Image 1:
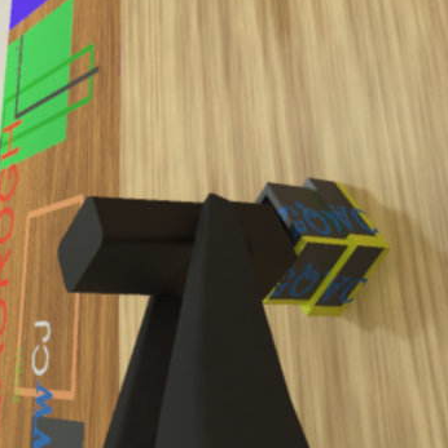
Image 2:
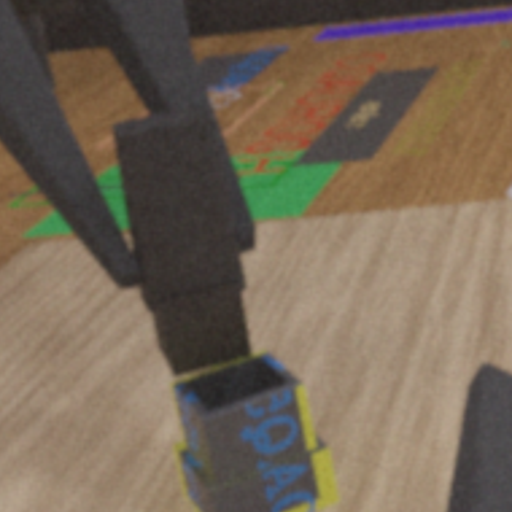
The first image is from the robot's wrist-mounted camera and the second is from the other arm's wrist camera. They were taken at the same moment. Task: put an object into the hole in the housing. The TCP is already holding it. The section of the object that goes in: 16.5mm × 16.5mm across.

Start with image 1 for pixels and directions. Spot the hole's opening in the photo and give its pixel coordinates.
(264, 241)

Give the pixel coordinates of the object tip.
(268, 252)

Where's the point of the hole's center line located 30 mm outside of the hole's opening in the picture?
(168, 233)

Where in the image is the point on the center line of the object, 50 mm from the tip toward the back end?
(83, 244)

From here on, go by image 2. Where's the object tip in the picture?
(205, 353)

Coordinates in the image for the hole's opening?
(235, 382)

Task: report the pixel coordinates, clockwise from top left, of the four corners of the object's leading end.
(161, 350), (233, 331), (250, 357), (175, 377)

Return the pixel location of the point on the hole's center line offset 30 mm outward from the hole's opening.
(206, 248)

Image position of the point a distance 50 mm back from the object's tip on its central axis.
(162, 125)

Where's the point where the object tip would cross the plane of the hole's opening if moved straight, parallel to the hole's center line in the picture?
(210, 375)

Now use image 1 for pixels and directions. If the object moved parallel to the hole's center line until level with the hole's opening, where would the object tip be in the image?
(283, 253)

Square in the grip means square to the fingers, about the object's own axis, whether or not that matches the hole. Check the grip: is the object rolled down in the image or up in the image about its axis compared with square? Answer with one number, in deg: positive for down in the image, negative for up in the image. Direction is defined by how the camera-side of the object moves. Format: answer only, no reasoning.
6

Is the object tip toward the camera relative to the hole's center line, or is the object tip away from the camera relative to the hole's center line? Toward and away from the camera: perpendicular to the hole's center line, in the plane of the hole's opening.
toward

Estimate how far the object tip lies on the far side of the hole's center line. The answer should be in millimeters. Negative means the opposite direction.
-7.5

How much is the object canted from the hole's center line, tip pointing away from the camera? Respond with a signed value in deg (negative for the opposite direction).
-1

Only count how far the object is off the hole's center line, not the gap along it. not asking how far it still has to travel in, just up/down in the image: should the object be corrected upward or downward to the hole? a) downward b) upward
b

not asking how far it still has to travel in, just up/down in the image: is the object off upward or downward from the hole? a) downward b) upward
a

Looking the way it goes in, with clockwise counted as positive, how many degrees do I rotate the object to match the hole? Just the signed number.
-6

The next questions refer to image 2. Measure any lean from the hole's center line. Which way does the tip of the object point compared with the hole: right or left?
Left

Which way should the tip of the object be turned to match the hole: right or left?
Right
